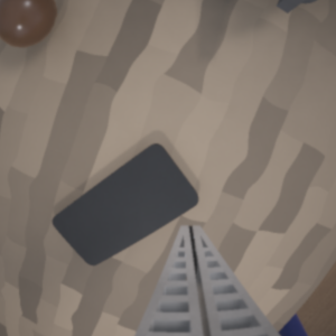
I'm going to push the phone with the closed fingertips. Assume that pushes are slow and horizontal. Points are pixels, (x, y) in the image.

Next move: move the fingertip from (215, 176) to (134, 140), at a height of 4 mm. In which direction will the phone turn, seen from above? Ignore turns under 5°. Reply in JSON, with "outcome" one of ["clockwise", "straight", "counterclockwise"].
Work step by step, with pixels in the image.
In the image, it goes mostly left.
The center of mass is at (119, 212).
The push's line passes above the center of mass.
Pushing left, above the center of mass, turns it counterclockwise.
Answer: {"outcome": "counterclockwise"}
